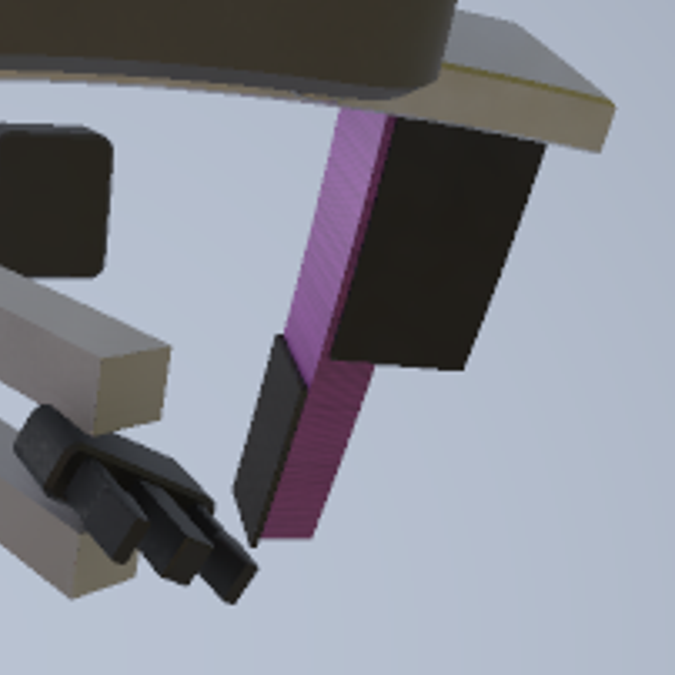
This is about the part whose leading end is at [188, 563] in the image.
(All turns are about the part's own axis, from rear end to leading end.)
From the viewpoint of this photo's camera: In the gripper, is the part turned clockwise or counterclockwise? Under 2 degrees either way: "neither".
Clockwise
